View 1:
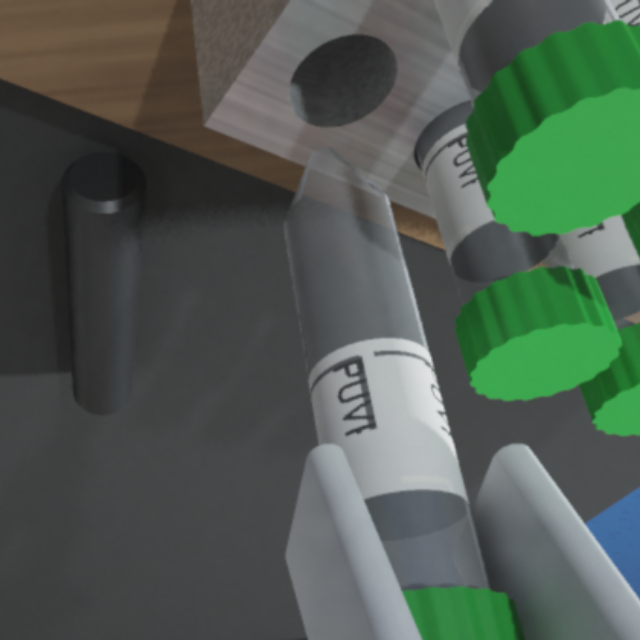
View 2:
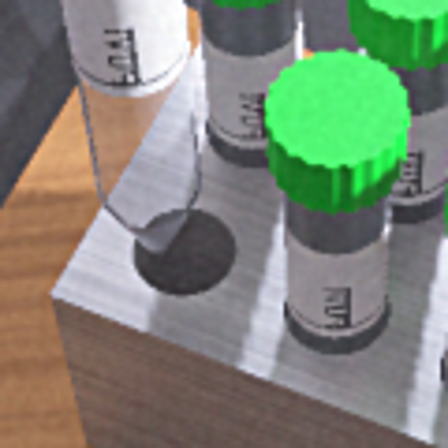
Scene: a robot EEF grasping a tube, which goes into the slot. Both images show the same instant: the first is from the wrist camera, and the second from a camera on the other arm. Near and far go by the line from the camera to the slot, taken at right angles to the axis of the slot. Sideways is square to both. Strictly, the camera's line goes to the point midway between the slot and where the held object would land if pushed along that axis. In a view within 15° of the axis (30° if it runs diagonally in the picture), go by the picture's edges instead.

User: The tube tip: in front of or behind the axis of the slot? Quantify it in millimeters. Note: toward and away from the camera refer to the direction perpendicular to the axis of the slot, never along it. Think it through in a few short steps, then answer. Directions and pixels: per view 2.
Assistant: View 2: tip at x=157, y=241, slot at x=184, y=251
View 1: tip at x=322, y=156, slot at x=342, y=83
Let g be the gap along the axis, d the offset away from view 2's camera, and s the offset to the right in view 2
s ≈ -4.0 mm
In view 2 it looks 2.0 mm out along the axis: 0.59 g + 0.81 d + 0.01 s = 2.0
In view 1 it looks 9.5 mm out along the axis: 0.63 g - 0.73 d + 0.24 s = 9.5
Solving: g = 10.6 mm, d = -5.2 mm
Answer: in front, 5.2 mm
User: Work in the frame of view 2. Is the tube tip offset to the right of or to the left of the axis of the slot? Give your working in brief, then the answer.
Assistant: Tip at x=157, y=241, slot at x=184, y=251
Gap along the axis ≈ 10.6 mm
Pushed straight in, it lands at x=163, y=281
Its miss has a component of 24.9 px to the left
Scale that way ≈ 6.14 px/mm
Offset = 24.9 / 6.14 = 4.1 mm
Answer: left
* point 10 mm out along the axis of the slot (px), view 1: x=352, y=124
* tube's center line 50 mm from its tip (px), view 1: x=378, y=419
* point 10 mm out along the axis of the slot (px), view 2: x=179, y=213
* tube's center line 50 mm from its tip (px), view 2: x=124, y=11
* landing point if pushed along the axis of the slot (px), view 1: x=313, y=113
